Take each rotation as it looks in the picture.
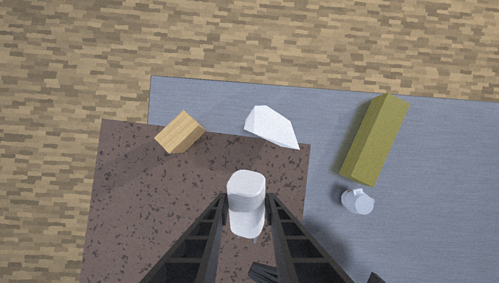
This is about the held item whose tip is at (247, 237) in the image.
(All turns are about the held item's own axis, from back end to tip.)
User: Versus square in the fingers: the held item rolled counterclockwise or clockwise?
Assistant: clockwise
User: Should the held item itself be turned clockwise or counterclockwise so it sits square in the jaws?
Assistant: counterclockwise
